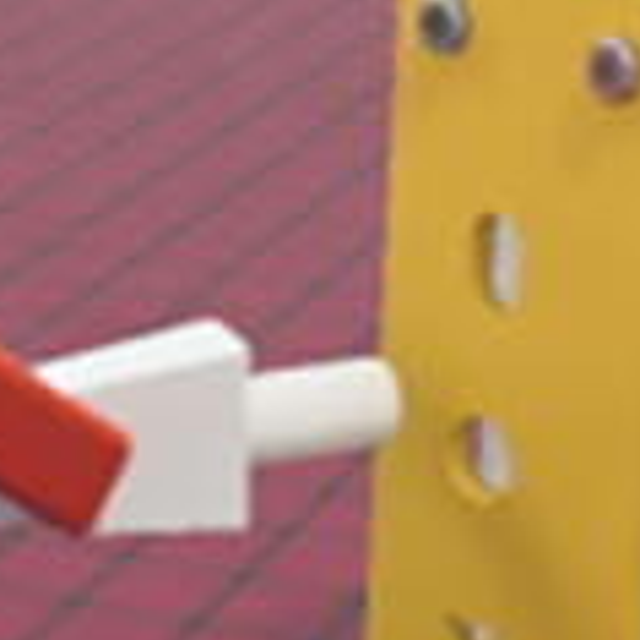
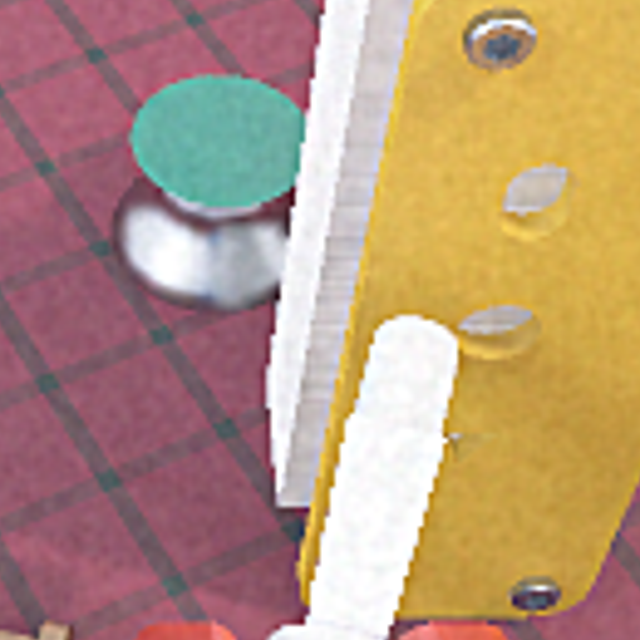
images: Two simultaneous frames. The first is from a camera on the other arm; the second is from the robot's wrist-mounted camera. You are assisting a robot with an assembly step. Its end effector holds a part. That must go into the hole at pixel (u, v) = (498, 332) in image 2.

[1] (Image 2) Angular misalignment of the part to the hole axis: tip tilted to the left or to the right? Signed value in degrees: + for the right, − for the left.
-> 17
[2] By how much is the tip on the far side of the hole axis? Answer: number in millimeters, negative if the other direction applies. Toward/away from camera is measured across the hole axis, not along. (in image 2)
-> -5
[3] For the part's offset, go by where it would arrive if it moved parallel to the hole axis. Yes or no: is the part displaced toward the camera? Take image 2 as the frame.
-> Yes
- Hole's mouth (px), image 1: [478, 459]
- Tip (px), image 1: [381, 401]
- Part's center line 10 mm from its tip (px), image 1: [266, 418]
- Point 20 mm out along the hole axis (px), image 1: [290, 520]
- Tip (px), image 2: [417, 343]
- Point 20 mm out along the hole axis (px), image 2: [537, 547]
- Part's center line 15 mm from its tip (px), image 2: [378, 500]
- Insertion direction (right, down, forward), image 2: [0.00, -0.79, 0.61]
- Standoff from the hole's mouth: 4 mm
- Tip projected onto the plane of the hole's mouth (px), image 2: [411, 305]
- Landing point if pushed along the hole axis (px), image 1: [415, 391]
